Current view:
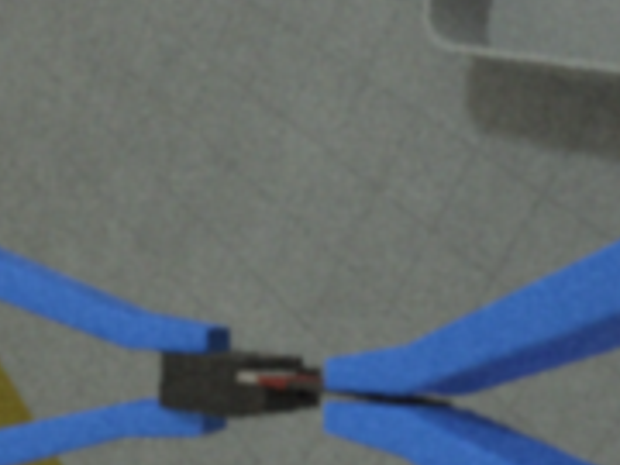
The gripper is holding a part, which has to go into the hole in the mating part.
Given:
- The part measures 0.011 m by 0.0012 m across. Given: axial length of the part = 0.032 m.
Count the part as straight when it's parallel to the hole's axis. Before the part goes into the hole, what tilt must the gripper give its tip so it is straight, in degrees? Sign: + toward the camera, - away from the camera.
+4°
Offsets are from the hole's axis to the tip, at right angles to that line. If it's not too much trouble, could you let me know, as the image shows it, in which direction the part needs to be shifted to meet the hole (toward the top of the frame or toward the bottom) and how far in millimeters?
Toward the bottom of the frame, 1.7 mm
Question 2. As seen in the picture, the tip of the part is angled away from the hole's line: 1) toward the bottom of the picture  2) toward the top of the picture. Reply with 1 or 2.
2
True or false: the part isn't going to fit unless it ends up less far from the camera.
False
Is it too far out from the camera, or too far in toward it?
Too far in toward the camera, 10.9 mm.
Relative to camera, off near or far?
Near
